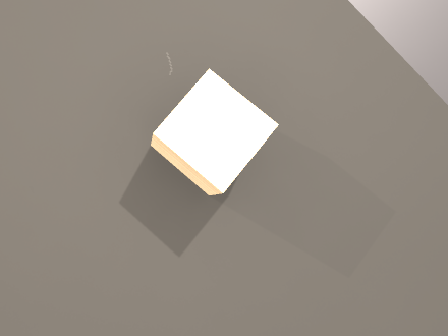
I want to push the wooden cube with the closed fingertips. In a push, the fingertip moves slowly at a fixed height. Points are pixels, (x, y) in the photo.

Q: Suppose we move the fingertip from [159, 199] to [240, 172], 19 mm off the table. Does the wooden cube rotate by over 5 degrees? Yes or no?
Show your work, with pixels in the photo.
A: In the photo, it goes mostly right.
The center of mass is at [209, 135].
The push's line passes below the center of mass.
Pushing right, below the center of mass, turns it counterclockwise.
Answer: Yes
